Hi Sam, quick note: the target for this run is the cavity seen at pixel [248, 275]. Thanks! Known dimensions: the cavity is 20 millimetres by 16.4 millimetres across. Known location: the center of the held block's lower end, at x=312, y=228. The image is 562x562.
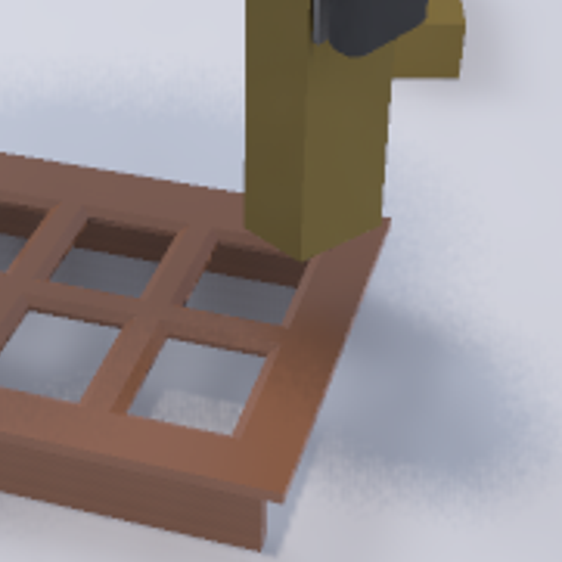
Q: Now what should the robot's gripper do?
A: Tilt the held block's top 3° towards the camera, pivoting on its tip. Twist it 34° counterclockwise, as seen from its top. Move the held block 9.9 mm left and 2.9 mm away from the camera. Then push it straight in.

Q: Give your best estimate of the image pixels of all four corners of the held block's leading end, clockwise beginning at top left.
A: x=244, y=229, x=323, y=194, x=381, y=226, x=300, y=263

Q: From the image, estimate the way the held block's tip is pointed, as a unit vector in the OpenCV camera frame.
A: [0.02, 0.79, 0.62]

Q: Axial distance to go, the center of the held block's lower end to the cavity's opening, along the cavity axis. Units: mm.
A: 11.7 mm

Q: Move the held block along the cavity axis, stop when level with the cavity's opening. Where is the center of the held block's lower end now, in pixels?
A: x=308, y=288

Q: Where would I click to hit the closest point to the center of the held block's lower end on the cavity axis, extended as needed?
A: x=250, y=215
